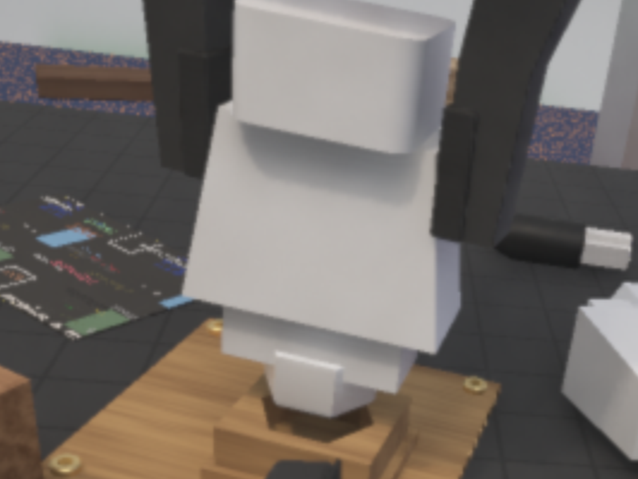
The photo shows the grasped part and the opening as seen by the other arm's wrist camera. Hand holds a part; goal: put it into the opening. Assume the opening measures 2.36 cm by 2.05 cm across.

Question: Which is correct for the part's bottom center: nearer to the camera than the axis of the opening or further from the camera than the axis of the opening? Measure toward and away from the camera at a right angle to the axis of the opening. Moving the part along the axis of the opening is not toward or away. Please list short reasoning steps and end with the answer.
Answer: Bottom at [319, 389], opening at [317, 411]
Gap along the axis ≈ 3.0 mm
Pushed straight in, it lands at [318, 402]
Its miss has a component of 8.9 px further from the camera
Scale that way ≈ 2.58 px/mm
Offset = 8.9 / 2.58 = 3.4 mm
So: further
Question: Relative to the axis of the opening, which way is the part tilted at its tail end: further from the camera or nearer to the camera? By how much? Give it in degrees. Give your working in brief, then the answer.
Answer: If it were straight, the part would be seen about 60° from end-on
It's seen about 61° from end-on
Its tail end leans 61 - 60 = 1° further from the camera, so its bottom points nearer to the camera
So: further, 1°
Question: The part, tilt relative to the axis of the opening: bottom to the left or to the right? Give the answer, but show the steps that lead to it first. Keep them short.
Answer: Bottom at [319, 389]
50 mm back along its center line: [341, 133]
If it were straight, that would be at [331, 134]
The difference has a component of 9.6 px to the right
At about 5.94 px/mm, that's 9.6 / 5.94 = 1.6 mm
Its tail end leans asin(1.6 / 50) = 2° that way, so its bottom points to the left
So: left
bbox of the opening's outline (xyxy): [262, 383, 372, 442]
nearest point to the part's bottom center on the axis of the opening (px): [318, 398]
